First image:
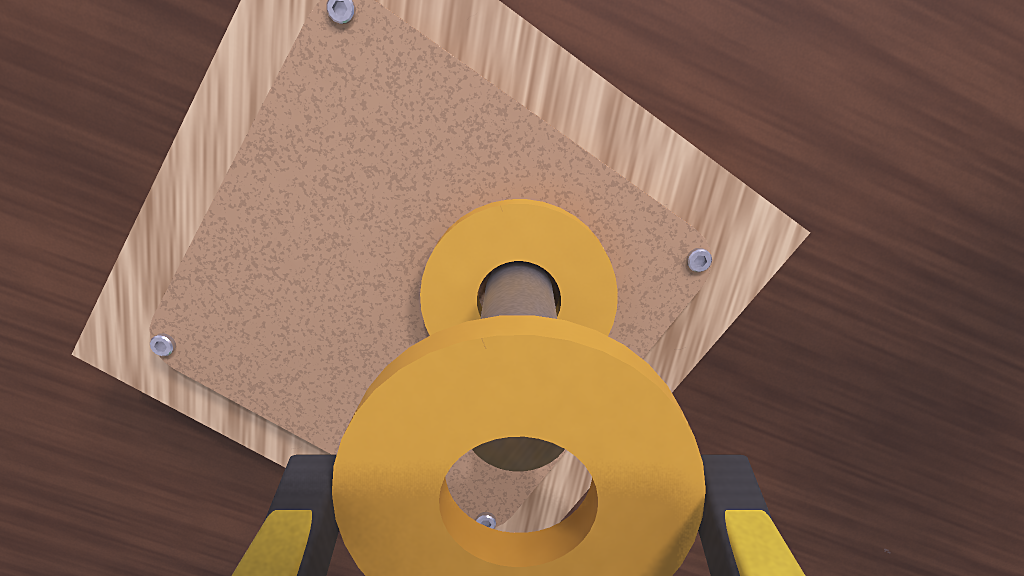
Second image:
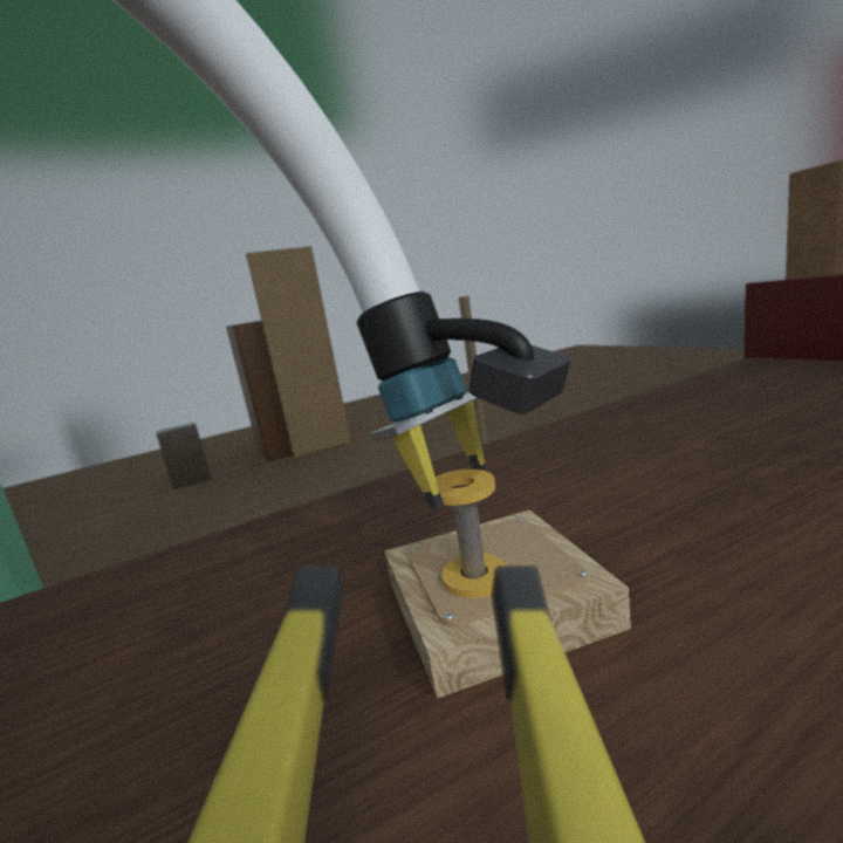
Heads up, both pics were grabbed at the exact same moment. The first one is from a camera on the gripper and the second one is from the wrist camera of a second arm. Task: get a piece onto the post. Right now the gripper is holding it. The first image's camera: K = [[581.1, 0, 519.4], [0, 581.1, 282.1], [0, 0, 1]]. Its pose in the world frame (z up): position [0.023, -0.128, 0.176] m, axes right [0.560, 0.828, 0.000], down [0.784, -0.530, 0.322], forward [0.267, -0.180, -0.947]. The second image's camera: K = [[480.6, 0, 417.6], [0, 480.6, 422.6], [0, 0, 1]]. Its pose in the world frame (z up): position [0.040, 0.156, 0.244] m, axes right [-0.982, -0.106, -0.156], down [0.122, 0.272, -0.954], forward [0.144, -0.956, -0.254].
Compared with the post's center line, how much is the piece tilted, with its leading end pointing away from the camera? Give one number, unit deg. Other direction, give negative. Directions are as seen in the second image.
0
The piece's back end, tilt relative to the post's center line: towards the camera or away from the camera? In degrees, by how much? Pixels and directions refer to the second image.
0°
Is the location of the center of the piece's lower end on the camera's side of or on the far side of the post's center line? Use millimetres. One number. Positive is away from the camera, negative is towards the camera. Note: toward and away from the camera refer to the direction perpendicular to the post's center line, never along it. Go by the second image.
0.8
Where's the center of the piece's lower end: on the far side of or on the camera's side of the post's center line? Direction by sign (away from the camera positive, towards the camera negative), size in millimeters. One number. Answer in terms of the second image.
0.8
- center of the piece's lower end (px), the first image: [518, 473]
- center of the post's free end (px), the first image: [518, 425]
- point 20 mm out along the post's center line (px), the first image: [518, 516]
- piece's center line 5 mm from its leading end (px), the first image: [518, 498]
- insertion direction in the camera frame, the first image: [0.00, -0.32, 0.95]
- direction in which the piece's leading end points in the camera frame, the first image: [0.00, -0.33, 0.94]
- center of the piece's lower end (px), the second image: [460, 490]
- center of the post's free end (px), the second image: [464, 503]
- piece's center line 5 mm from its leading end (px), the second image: [459, 483]
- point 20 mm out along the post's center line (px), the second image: [460, 477]
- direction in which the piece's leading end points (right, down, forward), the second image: [0.16, 0.96, 0.25]
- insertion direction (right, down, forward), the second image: [0.16, 0.95, 0.25]
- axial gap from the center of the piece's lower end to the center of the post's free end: 9.9 mm
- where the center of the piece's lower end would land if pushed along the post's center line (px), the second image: [462, 503]
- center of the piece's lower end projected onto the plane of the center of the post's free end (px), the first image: [518, 433]
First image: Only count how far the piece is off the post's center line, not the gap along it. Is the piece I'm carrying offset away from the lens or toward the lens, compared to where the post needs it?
It's offset away from the lens.
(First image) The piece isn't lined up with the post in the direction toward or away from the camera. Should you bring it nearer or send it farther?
Nearer
